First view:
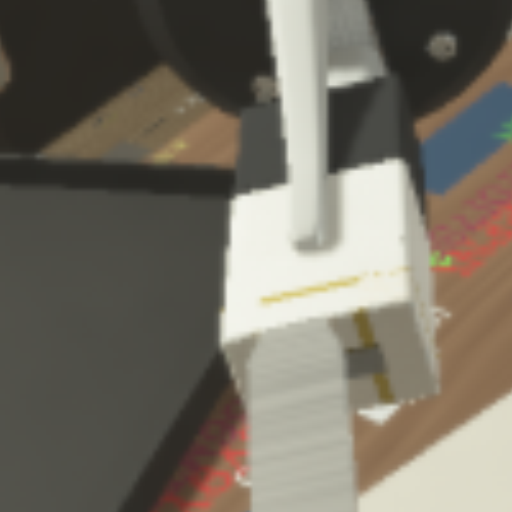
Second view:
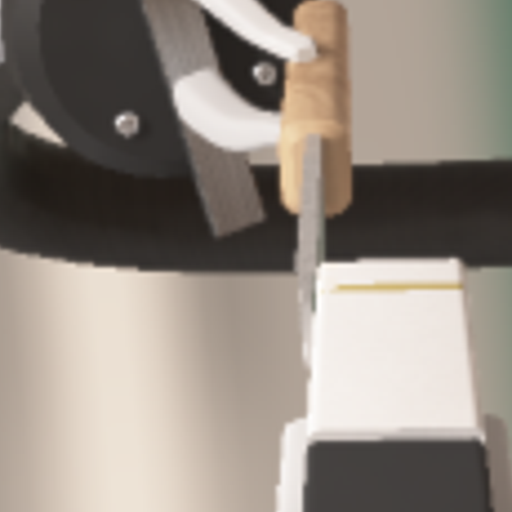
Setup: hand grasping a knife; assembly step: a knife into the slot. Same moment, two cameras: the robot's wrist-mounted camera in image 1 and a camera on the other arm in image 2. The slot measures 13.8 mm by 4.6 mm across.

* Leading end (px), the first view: (293, 326)
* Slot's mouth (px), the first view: (331, 368)
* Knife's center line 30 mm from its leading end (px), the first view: (302, 469)
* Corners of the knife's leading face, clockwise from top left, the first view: (262, 329), (322, 315), (325, 322), (265, 336)
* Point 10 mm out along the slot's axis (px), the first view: (330, 415)
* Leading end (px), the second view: (308, 336)
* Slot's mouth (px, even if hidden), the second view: (393, 362)
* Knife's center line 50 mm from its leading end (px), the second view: (314, 190)
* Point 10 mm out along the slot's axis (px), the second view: (392, 321)
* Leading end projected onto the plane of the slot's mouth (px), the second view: (307, 347)
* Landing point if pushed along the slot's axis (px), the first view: (294, 313)
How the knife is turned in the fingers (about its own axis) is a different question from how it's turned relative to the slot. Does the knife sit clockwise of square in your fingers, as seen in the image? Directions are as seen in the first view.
No
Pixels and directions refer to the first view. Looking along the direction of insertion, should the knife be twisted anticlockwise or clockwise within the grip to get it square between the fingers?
clockwise
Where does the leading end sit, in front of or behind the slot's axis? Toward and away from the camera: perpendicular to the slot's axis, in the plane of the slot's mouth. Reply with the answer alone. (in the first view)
In front
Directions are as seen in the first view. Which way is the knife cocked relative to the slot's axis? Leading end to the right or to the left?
Left
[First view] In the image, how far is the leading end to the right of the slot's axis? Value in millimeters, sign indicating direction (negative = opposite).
-4.7
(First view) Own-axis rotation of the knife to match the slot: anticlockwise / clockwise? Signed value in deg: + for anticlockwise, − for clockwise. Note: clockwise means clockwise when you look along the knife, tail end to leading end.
1
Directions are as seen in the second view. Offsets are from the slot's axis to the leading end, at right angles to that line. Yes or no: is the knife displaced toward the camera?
Yes
